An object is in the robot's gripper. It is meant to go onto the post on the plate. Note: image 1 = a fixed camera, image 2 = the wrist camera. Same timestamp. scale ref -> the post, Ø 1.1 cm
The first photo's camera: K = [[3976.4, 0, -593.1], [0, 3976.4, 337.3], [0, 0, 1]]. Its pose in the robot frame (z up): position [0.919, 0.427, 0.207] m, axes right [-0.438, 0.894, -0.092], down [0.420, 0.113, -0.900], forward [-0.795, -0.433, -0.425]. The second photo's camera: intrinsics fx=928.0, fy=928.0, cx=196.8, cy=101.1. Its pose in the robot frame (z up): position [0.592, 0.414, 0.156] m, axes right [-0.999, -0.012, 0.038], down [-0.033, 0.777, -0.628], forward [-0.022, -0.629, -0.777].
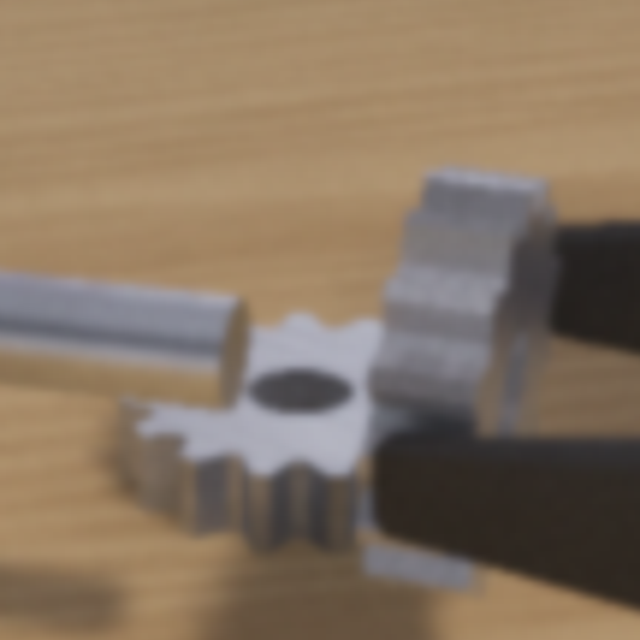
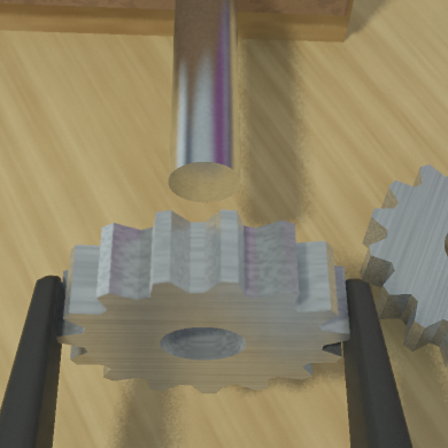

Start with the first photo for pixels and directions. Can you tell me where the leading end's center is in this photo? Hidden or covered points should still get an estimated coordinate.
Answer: (407, 373)
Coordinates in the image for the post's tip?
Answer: (235, 355)
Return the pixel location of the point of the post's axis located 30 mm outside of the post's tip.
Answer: (559, 392)
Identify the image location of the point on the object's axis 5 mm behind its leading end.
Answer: (462, 382)
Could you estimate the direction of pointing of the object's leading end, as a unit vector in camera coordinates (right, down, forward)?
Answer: [-0.90, -0.15, 0.41]
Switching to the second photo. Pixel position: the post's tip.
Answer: (204, 182)
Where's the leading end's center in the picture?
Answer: (203, 278)
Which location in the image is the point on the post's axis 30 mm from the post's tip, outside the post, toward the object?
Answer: (202, 373)
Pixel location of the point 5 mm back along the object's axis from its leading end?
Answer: (203, 311)
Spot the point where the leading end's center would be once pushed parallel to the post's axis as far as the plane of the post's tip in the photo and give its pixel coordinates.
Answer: (204, 182)
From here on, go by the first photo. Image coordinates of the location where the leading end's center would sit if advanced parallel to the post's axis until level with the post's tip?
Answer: (235, 353)
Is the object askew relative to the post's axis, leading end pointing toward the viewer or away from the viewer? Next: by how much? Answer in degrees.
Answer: 1° toward
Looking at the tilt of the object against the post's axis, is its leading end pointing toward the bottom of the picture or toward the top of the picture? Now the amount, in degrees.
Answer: 2° up
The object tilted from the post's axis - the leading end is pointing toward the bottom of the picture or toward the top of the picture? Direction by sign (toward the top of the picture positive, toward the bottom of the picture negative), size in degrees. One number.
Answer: 2
